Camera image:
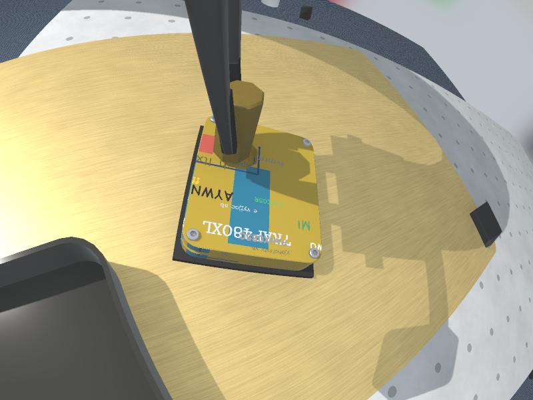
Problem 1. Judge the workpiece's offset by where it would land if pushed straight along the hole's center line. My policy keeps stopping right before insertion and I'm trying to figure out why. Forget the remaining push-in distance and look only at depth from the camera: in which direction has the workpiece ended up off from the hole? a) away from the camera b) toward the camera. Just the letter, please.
b
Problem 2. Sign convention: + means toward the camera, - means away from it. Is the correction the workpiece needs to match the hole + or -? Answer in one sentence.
The correction is -.
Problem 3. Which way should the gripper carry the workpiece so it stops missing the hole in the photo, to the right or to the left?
It should carry it to the right.
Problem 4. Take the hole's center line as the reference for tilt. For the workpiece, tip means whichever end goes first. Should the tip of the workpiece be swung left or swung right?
It should be swung left.
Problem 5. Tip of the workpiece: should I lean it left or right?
Left.
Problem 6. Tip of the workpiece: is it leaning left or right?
Right.
